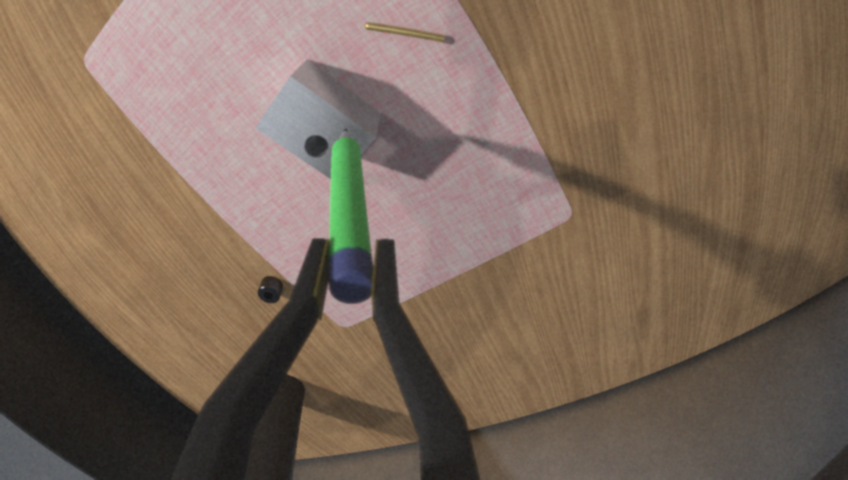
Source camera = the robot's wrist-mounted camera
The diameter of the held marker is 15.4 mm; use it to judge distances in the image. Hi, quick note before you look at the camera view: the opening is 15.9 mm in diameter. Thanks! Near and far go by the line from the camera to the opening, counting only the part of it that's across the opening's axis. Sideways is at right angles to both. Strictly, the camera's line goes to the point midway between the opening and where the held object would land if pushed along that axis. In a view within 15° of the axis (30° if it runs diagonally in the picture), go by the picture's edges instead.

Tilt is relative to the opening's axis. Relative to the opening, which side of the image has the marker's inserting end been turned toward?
Left
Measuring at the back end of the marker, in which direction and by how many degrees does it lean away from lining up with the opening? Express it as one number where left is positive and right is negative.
-7.1°
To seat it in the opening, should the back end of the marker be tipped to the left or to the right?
left
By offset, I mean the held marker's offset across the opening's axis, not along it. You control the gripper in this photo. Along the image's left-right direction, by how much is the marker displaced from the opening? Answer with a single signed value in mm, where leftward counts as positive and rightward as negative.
-13 mm
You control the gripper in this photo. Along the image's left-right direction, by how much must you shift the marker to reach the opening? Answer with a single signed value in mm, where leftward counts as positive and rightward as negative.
+13 mm
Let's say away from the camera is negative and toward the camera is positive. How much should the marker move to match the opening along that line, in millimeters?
-22 mm
